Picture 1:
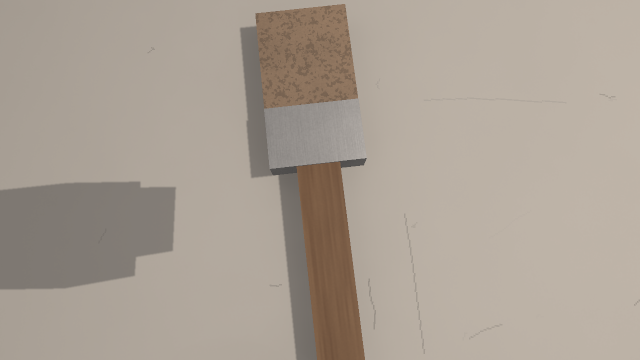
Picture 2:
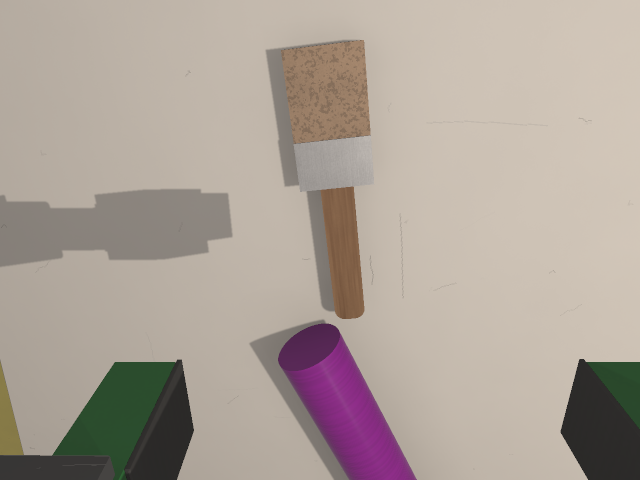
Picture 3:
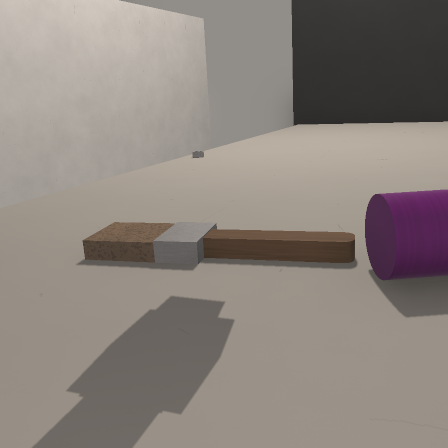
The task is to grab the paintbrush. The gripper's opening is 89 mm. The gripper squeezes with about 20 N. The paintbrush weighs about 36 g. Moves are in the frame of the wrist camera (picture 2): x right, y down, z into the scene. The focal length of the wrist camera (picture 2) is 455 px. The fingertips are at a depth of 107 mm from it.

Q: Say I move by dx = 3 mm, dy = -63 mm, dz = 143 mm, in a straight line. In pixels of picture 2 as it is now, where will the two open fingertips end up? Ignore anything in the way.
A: (269, 193) and (431, 191)

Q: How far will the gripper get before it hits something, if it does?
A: All the way
